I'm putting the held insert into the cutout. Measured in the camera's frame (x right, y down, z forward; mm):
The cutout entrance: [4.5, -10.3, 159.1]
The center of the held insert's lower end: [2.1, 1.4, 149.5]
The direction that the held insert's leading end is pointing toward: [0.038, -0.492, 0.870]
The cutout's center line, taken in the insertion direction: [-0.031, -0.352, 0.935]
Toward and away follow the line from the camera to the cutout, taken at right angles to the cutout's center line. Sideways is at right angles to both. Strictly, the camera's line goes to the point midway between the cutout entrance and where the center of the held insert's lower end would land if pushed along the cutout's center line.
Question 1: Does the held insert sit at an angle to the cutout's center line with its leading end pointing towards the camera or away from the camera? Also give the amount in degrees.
Towards, 8°
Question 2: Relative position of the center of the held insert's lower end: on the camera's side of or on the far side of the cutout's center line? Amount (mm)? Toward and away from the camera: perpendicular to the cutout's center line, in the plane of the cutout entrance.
Far side, 7.0 mm
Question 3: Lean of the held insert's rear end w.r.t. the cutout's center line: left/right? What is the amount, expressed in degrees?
Left, 5°
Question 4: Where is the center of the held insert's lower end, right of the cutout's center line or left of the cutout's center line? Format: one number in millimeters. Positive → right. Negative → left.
-4.0
